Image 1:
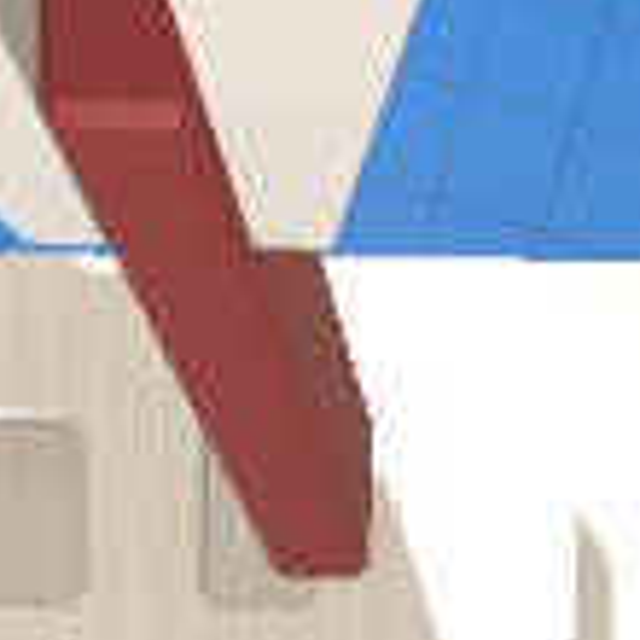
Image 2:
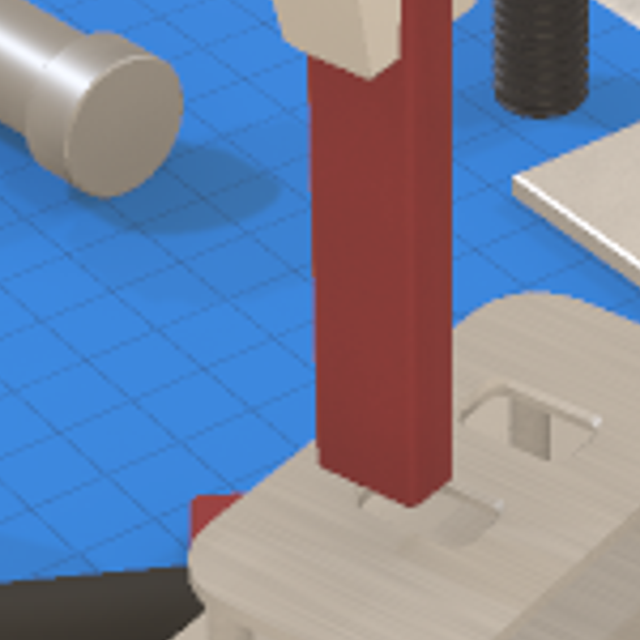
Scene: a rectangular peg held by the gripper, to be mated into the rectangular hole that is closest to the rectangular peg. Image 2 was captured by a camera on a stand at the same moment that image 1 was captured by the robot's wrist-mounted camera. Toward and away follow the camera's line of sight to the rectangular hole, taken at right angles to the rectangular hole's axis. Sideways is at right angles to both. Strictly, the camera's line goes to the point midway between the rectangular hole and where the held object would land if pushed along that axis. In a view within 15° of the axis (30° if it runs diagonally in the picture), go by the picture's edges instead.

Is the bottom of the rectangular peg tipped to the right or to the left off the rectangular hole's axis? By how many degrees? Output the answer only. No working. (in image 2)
1° left
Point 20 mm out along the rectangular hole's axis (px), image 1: (218, 418)
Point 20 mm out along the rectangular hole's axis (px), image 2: (425, 356)
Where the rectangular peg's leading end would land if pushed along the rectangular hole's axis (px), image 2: (386, 528)
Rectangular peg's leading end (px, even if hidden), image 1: (322, 492)
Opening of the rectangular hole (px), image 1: (256, 509)
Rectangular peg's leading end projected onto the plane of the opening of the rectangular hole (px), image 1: (332, 523)
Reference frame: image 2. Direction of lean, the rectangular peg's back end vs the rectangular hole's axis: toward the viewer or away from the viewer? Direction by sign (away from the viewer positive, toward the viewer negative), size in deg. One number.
1
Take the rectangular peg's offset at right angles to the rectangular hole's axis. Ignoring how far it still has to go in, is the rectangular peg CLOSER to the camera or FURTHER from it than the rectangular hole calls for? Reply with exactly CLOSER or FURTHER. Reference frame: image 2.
CLOSER
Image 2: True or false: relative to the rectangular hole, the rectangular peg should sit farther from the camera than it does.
True
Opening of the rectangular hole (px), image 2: (428, 502)
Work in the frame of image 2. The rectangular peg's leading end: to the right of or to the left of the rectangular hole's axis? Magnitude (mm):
4.7 mm left
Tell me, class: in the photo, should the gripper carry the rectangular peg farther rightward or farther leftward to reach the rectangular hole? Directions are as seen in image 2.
It should carry it farther rightward.
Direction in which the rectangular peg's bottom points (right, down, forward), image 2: [0.00, 0.81, 0.58]
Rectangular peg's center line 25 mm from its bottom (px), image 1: (272, 368)
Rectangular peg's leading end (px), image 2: (384, 475)
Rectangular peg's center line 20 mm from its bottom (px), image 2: (382, 322)
